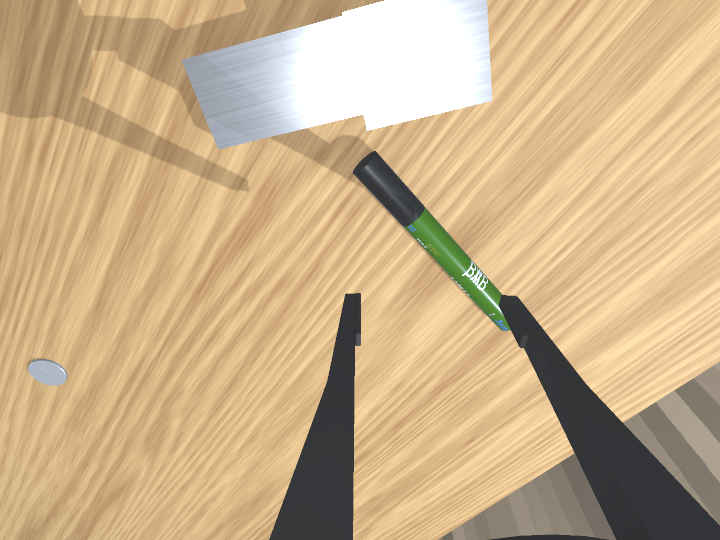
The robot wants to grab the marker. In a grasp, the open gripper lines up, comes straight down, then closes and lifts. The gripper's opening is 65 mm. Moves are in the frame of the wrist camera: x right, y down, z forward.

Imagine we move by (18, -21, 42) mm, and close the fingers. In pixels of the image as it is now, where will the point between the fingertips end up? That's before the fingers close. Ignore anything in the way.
(448, 257)

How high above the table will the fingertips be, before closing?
13 mm

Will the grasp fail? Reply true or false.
true
